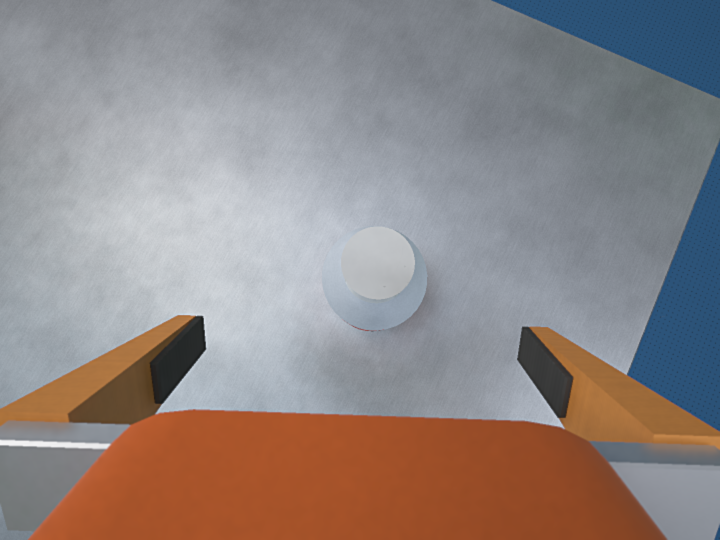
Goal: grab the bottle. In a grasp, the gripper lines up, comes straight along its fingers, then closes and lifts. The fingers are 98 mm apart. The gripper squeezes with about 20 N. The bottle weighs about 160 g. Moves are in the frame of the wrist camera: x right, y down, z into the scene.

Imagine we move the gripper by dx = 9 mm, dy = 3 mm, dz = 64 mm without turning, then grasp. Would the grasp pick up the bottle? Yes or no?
No

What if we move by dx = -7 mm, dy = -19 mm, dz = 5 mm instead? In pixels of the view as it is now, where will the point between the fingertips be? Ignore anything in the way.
(341, 275)

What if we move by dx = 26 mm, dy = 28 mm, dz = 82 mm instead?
(412, 366)

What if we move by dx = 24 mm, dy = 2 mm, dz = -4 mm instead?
(441, 346)

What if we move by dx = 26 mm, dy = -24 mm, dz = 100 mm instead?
(407, 265)
